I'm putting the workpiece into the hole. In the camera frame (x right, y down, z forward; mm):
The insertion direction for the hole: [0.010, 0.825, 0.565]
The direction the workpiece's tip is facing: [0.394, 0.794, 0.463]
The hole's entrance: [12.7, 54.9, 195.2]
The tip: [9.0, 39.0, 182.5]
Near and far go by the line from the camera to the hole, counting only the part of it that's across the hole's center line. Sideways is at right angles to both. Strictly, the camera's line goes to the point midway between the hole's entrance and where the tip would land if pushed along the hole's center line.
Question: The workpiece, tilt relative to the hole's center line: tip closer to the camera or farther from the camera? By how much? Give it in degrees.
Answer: Closer, 2°
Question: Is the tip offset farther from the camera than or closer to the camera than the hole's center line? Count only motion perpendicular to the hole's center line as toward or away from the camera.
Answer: Closer
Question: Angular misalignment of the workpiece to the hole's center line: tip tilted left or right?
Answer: Right
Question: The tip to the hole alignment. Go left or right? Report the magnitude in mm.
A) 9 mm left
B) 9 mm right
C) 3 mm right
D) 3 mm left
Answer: C
